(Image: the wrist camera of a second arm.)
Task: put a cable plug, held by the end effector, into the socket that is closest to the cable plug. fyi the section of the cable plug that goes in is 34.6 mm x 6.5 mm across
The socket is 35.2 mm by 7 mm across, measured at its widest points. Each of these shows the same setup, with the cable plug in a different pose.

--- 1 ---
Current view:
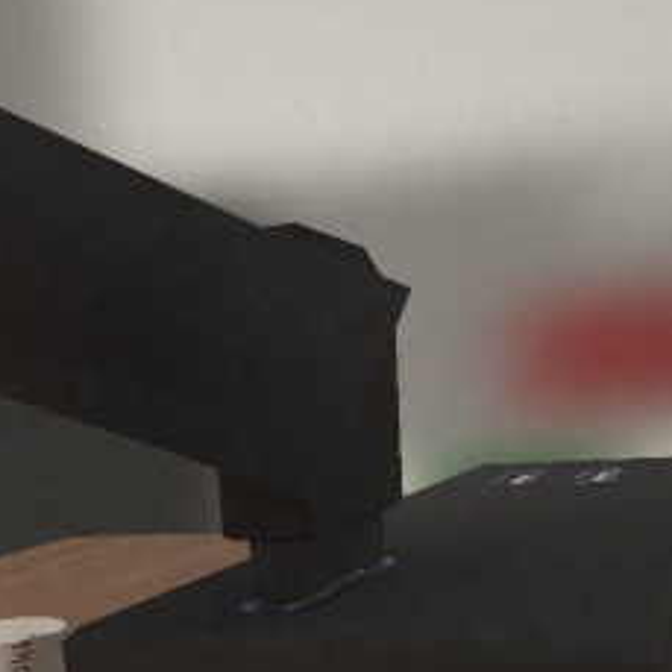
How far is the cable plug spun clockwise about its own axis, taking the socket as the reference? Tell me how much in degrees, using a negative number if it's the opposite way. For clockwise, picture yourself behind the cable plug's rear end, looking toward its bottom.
0

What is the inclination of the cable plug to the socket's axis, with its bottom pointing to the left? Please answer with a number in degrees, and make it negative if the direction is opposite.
0

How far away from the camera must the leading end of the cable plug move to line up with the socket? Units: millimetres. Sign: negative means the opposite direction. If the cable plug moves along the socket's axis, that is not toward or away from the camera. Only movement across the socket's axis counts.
0.0

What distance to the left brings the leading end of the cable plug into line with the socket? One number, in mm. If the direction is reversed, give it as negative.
0.0

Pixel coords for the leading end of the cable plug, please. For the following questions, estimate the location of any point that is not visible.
(325, 575)

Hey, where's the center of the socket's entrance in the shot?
(326, 581)

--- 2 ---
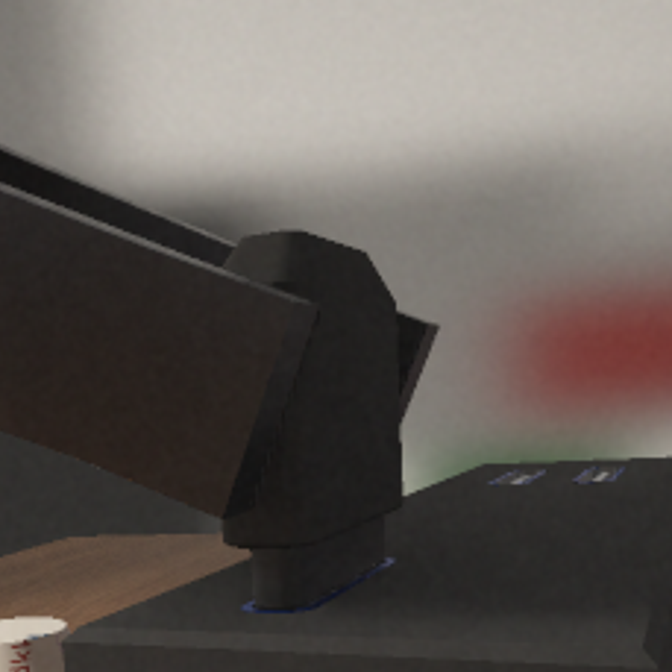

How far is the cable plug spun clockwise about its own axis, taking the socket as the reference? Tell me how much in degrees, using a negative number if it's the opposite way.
0

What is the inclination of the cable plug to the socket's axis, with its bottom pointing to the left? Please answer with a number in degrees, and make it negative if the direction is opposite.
0

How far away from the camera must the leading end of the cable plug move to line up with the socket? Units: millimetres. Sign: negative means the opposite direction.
0.0

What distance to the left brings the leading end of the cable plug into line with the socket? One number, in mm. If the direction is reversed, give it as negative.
0.0

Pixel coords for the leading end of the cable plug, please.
(326, 580)

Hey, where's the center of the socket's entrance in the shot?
(326, 581)

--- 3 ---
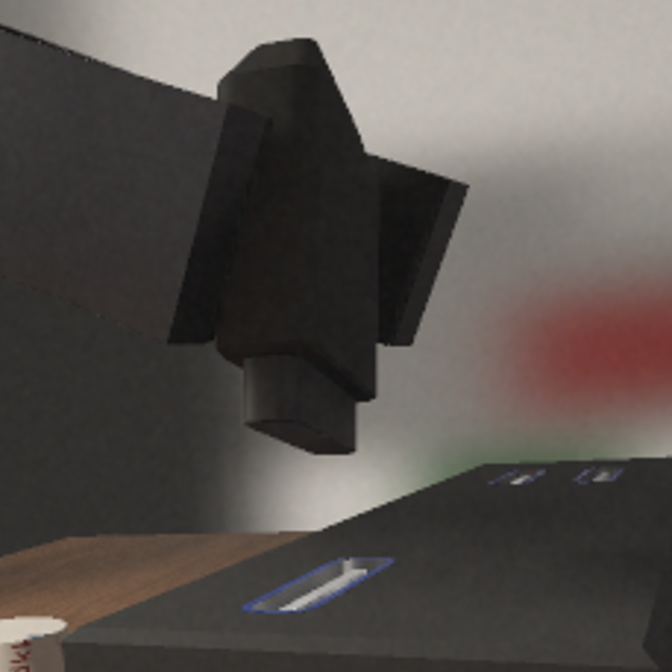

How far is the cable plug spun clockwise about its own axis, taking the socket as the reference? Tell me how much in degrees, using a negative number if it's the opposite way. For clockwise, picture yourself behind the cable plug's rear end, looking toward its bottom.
-8

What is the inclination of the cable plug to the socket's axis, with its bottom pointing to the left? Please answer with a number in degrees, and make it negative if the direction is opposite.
4

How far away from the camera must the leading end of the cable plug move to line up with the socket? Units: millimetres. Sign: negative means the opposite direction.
4.2

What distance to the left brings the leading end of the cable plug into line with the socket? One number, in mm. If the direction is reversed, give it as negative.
-1.5

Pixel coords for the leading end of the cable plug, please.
(306, 441)

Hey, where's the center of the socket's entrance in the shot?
(326, 581)

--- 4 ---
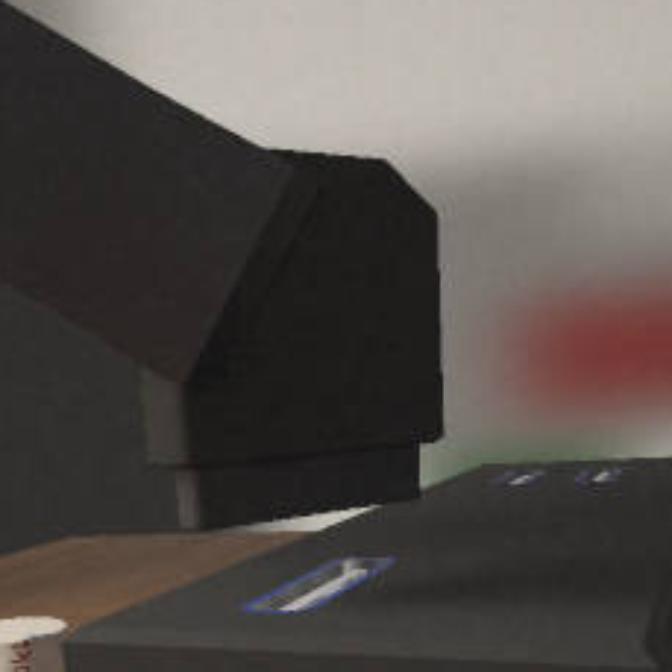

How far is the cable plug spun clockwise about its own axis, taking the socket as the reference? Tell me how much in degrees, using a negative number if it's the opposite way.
31

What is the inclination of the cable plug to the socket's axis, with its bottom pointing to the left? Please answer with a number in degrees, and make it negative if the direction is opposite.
0

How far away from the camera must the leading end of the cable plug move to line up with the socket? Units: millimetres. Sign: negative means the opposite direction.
3.3

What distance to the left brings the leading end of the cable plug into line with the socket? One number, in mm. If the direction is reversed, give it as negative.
-1.8

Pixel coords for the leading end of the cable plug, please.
(307, 512)

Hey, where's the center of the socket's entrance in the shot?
(326, 581)

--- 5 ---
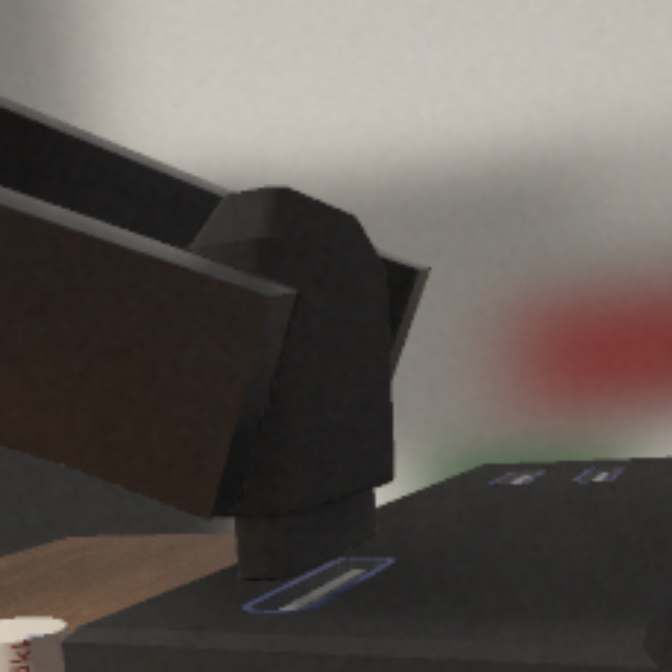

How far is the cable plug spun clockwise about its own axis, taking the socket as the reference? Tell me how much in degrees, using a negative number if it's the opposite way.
0

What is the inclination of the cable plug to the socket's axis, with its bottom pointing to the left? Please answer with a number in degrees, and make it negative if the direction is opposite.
0

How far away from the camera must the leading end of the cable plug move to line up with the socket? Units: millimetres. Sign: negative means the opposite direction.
3.4

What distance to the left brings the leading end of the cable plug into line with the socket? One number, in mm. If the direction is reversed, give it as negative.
-1.3

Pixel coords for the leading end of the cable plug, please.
(314, 555)

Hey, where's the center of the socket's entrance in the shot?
(326, 581)

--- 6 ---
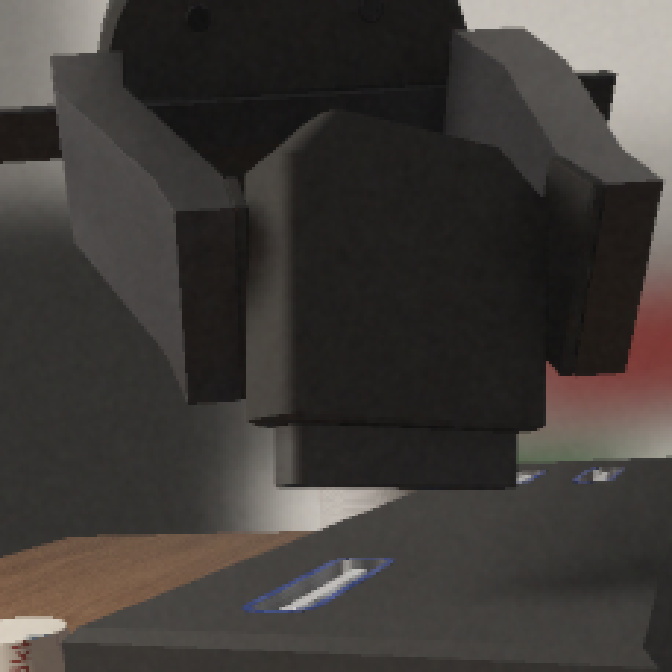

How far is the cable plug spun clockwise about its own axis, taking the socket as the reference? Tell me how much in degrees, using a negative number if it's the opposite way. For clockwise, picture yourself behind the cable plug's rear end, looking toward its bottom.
34

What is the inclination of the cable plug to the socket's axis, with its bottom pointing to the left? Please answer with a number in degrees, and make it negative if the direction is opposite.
3

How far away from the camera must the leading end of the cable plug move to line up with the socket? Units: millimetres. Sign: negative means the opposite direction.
3.2

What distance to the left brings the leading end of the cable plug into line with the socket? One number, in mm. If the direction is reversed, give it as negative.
9.9

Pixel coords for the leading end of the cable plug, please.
(402, 488)

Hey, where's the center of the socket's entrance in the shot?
(326, 581)

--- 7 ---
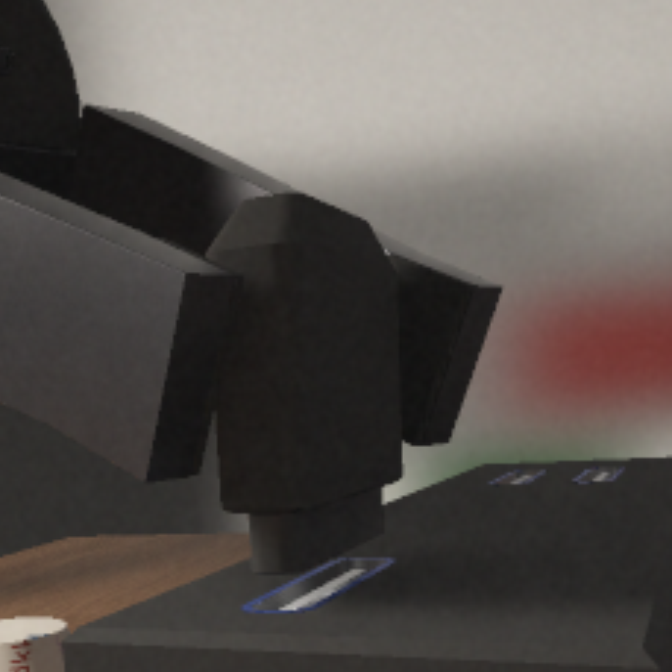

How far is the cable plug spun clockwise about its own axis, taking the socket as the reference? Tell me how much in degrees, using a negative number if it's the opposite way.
0

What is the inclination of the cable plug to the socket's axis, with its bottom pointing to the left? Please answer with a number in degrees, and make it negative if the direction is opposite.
0

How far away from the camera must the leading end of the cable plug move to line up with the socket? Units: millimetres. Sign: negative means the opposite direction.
0.0

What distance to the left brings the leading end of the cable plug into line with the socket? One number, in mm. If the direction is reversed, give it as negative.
0.0

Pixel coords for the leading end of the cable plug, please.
(324, 551)

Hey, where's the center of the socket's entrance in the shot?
(326, 581)

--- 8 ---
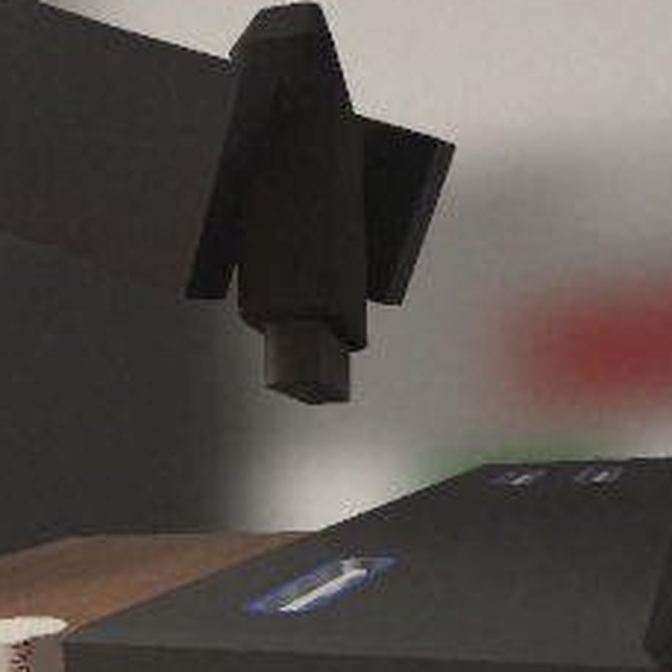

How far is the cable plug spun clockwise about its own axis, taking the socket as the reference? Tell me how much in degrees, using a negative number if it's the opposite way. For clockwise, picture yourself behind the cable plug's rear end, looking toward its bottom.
-13

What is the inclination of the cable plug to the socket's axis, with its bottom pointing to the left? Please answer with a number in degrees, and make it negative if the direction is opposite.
2

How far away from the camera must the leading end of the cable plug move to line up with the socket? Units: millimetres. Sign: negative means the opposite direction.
-2.7

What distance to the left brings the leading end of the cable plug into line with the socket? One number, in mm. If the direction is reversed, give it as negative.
-0.4

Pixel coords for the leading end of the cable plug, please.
(312, 395)

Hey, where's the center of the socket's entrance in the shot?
(326, 581)
